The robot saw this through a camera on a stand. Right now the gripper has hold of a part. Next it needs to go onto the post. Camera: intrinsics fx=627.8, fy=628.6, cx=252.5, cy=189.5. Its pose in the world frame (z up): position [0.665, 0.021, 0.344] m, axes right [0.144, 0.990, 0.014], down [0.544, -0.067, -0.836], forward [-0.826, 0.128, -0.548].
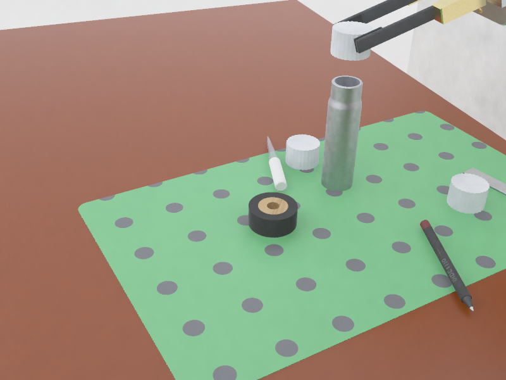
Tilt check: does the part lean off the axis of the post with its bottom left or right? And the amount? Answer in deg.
0°

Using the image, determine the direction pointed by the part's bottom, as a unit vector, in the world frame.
[0.00, 0.00, -1.00]

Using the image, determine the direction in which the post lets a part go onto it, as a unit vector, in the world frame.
[0.00, 0.00, -1.00]

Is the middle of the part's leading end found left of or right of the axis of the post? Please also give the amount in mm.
0.0 mm

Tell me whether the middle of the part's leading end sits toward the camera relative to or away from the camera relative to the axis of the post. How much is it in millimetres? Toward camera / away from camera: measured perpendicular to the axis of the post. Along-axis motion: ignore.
Unclear from this view: somewhere between 8.0 mm toward and 2.0 mm away. I'd look again from closer, or from another side.

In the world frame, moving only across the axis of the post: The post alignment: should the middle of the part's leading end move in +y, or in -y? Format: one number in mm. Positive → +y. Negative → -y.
0.0
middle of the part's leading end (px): (350, 53)
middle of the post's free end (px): (347, 81)
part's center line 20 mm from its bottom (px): (352, 31)
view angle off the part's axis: 69°
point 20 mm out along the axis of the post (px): (349, 61)
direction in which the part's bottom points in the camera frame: [-0.01, 0.84, 0.55]
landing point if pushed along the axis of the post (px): (347, 81)
